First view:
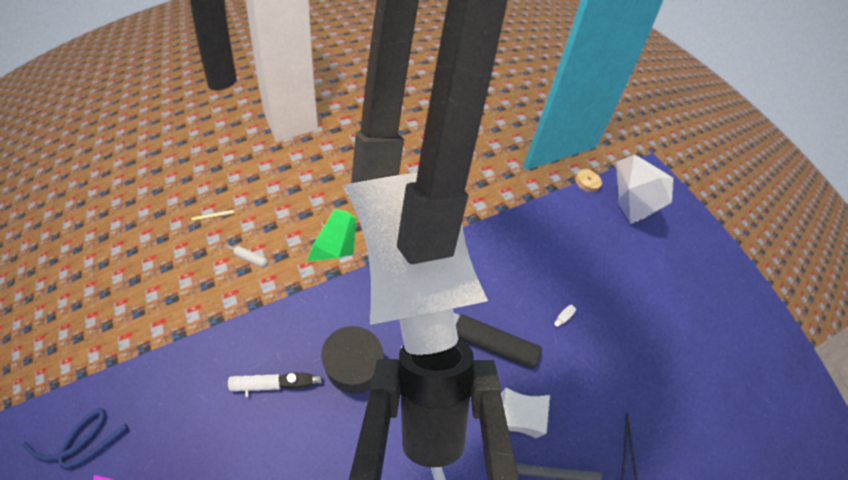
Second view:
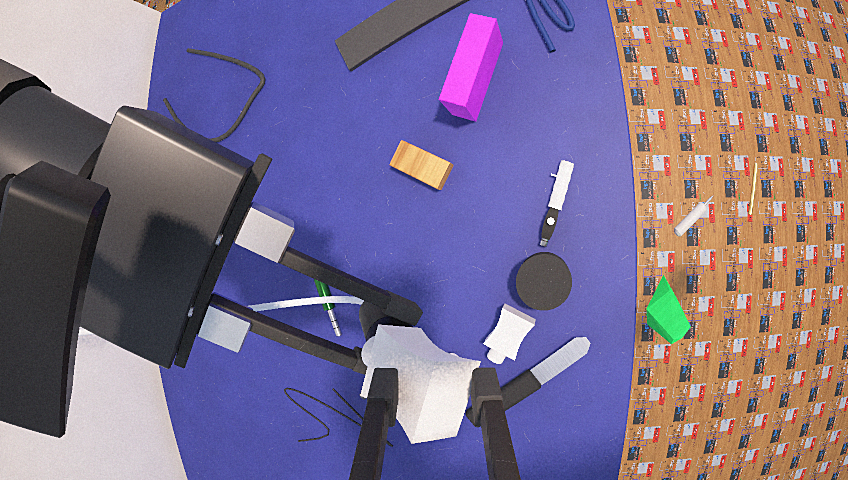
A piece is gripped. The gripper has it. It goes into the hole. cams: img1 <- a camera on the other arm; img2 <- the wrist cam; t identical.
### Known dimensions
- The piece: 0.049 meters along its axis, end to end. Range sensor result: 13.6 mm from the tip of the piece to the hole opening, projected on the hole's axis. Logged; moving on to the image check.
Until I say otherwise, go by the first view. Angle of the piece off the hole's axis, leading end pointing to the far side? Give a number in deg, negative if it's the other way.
-18
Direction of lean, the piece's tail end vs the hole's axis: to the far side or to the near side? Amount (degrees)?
Far side, 18°
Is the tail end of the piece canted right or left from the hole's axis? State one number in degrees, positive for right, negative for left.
-11
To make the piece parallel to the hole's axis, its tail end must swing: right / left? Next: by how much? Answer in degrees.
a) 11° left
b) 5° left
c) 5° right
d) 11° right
d
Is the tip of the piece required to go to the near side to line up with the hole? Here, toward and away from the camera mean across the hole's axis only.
No
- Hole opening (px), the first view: (436, 354)
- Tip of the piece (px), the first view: (431, 345)
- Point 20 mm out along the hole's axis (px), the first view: (437, 303)
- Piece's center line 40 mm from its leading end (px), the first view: (407, 211)
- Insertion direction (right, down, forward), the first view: [-0.01, 0.94, 0.34]
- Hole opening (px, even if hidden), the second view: (396, 350)
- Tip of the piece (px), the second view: (376, 350)
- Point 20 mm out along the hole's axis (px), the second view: (405, 371)
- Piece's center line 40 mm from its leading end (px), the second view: (431, 391)
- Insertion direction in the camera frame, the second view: [-0.27, -0.23, 0.93]
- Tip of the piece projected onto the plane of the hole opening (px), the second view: (371, 337)
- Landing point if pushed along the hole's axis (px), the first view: (431, 380)
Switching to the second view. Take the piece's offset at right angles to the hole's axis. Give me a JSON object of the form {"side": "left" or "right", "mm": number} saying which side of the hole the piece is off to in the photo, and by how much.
{"side": "left", "mm": 8.7}
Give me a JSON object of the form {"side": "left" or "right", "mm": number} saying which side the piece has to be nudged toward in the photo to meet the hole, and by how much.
{"side": "right", "mm": 8.7}
